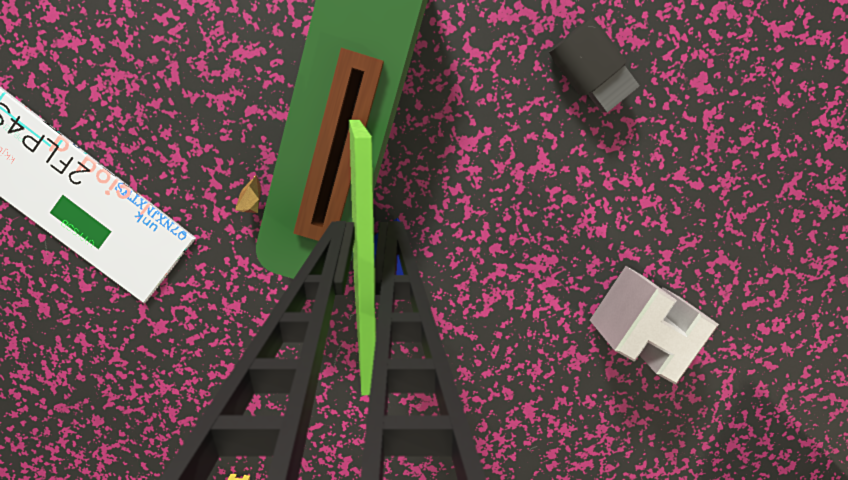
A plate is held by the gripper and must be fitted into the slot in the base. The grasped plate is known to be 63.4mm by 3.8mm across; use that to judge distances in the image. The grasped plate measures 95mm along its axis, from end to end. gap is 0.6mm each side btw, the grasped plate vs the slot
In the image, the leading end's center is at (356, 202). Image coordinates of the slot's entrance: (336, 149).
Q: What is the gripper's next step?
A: Tilt the plate's back end 8 degrees left, pivoting on its leading end. Twist it 17 degrees clockwise, as seen from its back end. Move the plate 8.3 mm left and 20.0 mm up in the image. Then slide it straight in.
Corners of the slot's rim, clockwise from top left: (351, 67), (364, 71), (322, 227), (310, 224)
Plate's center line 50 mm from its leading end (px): (360, 230)
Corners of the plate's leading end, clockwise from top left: (349, 120), (359, 120), (363, 278), (354, 278)
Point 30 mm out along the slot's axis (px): (323, 154)
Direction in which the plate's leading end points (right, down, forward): [-0.14, -0.24, 0.96]
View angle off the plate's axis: 10 degrees
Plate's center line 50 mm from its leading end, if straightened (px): (337, 225)
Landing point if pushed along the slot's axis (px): (358, 199)
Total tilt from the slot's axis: 8 degrees
